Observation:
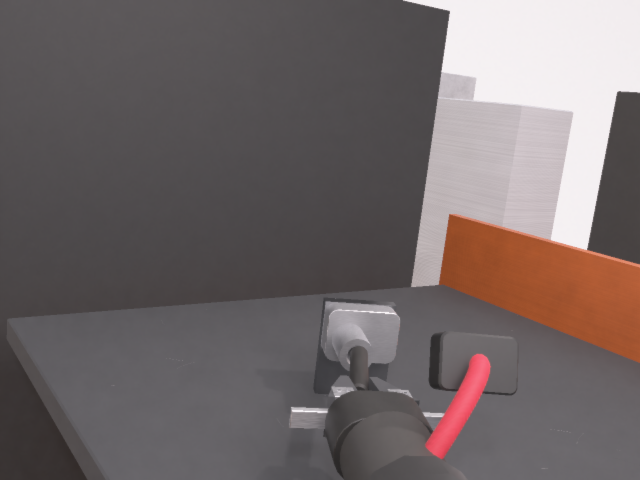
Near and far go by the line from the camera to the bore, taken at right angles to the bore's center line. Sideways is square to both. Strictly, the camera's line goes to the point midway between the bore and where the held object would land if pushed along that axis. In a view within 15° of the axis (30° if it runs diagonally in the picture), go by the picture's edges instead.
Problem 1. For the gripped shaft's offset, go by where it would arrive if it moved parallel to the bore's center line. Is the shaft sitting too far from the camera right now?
No

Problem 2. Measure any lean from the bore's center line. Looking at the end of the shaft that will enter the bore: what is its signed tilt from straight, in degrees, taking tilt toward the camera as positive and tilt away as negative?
-7°

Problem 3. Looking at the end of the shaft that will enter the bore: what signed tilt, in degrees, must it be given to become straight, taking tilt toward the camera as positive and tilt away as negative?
7°

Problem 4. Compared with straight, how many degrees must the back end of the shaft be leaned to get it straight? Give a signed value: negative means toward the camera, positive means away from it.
+7°

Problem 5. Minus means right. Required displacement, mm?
3.2 mm

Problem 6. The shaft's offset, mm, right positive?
3.2 mm

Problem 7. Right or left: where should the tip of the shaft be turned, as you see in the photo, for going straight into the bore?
left

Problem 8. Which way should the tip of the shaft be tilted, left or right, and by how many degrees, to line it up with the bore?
Left, 10 degrees
